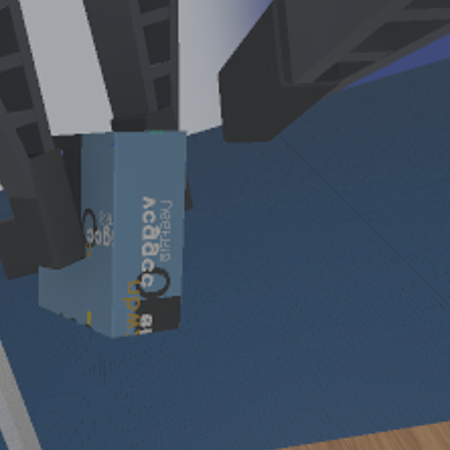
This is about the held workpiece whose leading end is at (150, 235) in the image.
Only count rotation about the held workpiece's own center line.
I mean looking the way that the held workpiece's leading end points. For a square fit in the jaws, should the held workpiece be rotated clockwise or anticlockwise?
Clockwise
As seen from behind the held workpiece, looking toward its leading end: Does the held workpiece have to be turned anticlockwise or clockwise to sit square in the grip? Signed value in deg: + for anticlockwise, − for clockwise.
-16.3
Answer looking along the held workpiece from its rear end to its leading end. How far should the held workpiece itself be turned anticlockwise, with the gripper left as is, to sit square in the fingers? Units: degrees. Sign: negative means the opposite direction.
-16.3
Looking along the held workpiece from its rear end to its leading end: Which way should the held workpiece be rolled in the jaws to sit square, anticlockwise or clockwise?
Clockwise
